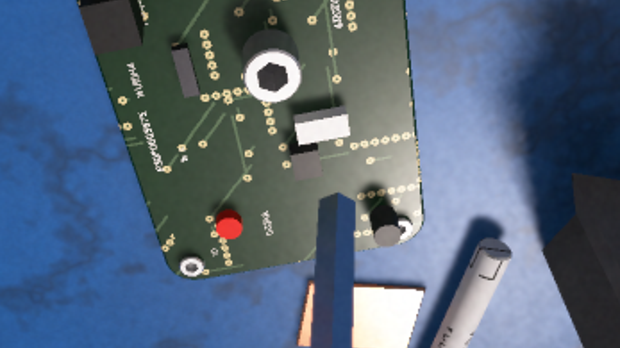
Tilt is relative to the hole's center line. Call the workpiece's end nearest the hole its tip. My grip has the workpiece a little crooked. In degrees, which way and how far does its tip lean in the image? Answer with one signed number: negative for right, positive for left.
-8°
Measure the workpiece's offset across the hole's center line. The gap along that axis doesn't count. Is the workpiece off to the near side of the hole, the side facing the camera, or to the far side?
near
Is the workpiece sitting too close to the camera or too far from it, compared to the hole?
Too close
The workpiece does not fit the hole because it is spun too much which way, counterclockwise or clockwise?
clockwise
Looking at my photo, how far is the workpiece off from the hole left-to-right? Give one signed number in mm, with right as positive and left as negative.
+6.9 mm
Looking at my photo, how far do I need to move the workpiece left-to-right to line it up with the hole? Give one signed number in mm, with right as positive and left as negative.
-6.9 mm
